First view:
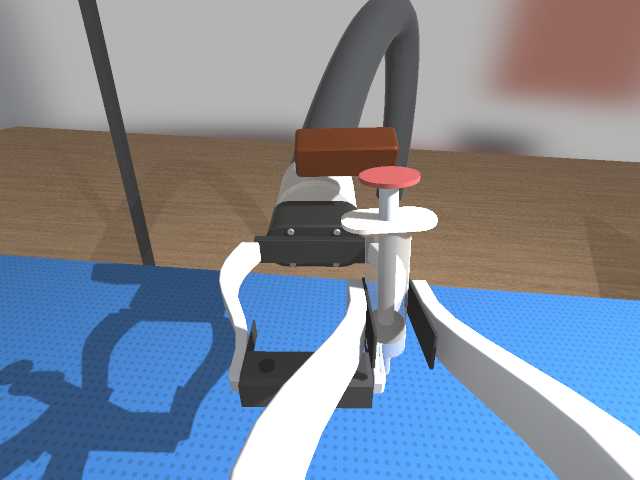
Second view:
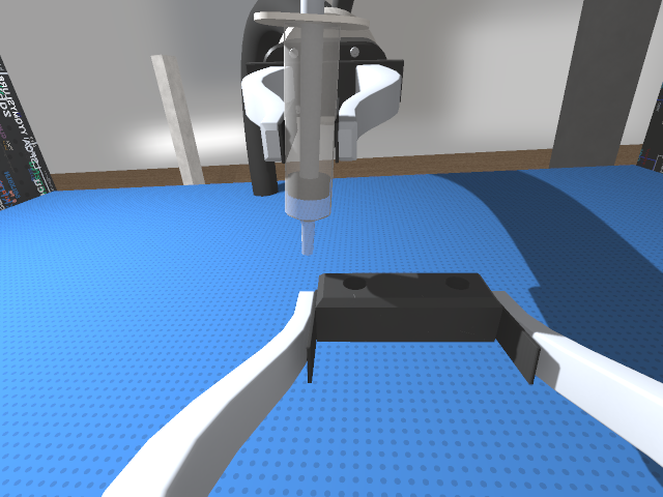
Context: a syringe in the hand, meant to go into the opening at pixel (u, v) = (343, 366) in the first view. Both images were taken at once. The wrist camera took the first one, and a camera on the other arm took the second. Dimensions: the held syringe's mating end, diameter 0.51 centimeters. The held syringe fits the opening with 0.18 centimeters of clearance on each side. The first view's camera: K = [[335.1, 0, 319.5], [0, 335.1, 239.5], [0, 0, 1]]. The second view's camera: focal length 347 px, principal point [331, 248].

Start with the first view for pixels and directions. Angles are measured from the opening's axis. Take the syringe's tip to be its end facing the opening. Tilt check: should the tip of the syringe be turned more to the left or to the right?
left

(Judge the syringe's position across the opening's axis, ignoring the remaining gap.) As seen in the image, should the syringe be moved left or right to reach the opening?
Left

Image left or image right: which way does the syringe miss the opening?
Image right

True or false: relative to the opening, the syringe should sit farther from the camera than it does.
True

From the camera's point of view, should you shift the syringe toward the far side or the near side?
The far side
